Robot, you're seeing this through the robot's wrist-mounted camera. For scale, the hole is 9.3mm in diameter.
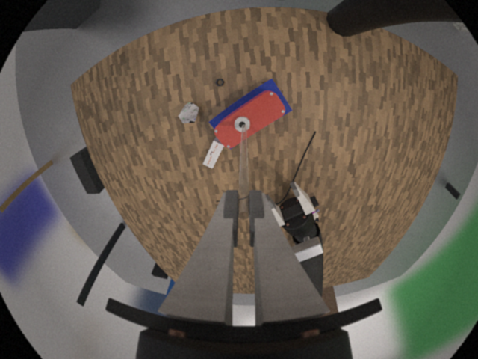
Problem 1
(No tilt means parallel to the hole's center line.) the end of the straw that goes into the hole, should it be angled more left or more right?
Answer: right
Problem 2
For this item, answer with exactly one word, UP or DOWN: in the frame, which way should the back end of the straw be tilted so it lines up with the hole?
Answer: UP
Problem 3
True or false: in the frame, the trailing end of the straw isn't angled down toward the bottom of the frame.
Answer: False
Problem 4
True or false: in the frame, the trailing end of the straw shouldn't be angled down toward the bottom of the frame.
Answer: True
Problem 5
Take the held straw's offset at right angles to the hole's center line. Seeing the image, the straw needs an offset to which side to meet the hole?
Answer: The left
